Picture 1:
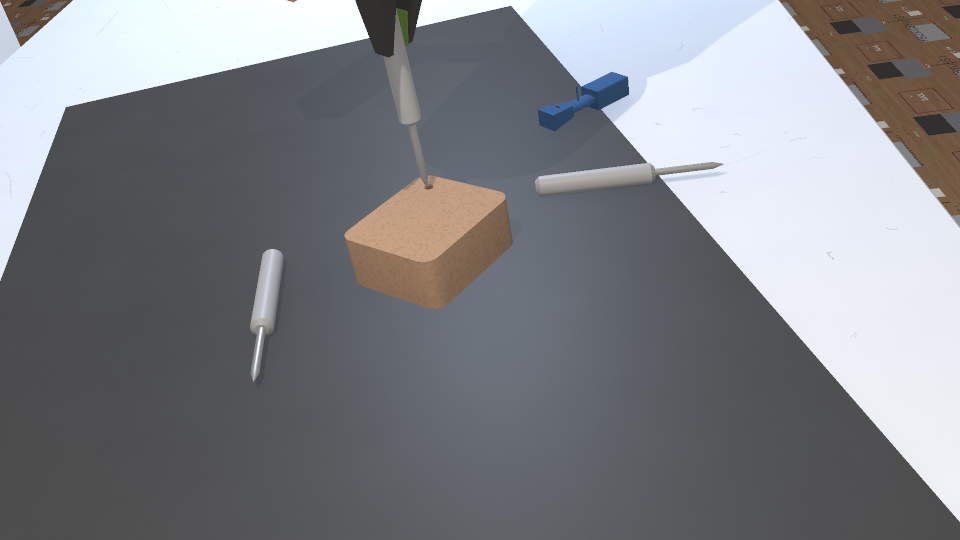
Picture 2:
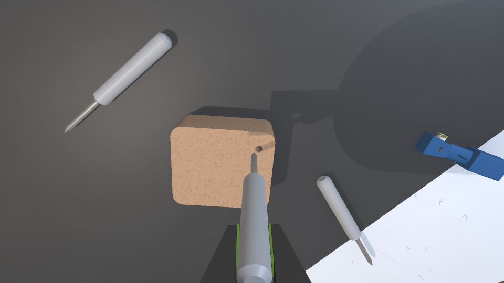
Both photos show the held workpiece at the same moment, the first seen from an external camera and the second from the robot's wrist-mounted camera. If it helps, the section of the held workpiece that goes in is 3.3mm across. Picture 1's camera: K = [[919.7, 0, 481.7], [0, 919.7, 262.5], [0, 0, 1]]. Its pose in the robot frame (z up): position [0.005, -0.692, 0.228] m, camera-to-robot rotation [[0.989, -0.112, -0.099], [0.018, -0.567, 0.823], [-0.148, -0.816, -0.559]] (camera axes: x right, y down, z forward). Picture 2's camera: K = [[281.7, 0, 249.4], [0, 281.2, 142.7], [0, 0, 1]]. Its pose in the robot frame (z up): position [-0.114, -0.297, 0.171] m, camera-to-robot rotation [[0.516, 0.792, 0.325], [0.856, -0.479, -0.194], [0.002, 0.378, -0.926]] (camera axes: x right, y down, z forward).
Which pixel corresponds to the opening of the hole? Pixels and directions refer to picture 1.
(428, 186)
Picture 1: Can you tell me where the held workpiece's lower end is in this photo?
(426, 186)
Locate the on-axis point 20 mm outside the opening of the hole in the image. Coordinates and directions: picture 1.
(420, 148)
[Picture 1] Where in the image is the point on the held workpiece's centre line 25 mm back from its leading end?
(414, 137)
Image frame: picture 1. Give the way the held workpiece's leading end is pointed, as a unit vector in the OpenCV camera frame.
[0.17, 0.81, 0.56]
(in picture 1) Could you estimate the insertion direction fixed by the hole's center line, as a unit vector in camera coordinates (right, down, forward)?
[0.15, 0.82, 0.56]
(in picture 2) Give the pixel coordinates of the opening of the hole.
(258, 149)
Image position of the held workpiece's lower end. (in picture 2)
(254, 152)
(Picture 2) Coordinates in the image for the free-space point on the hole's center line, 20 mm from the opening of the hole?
(259, 165)
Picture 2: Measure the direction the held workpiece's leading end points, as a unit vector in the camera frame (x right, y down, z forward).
[0.01, -0.36, 0.93]
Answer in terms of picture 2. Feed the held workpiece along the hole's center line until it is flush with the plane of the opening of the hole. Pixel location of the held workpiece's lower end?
(253, 151)
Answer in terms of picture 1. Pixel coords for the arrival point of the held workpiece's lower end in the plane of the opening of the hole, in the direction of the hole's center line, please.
(427, 190)
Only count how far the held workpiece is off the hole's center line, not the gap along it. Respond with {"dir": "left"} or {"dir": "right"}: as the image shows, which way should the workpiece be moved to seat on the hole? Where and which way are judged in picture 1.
{"dir": "right"}
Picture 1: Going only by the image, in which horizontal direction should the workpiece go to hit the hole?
Rightward
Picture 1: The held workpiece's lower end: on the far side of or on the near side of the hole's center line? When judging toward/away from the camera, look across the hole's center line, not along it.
near side
